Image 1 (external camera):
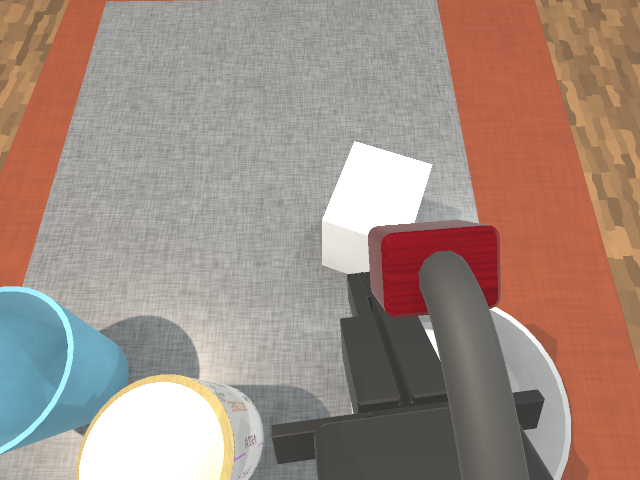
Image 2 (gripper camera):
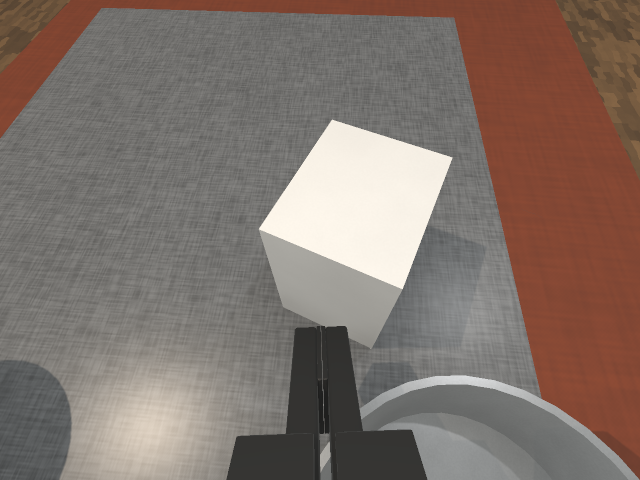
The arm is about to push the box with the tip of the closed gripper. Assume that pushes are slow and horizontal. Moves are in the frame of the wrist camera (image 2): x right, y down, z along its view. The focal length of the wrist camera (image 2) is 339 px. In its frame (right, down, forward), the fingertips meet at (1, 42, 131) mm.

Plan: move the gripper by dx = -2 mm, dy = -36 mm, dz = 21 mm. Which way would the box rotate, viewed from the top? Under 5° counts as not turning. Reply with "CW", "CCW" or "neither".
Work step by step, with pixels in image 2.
The push goes from (321, 350) to (316, 255).
In image 2, it goes mostly up.
The center of mass is at (353, 244). Projected to the push's height, it's at (356, 226).
The push's line passes left of the center of mass.
Pushing up, left of the center of mass, turns it clockwise.
Answer: CW

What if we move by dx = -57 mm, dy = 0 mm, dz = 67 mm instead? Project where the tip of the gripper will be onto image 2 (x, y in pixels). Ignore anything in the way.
(223, 313)

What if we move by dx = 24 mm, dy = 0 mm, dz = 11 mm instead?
(379, 341)
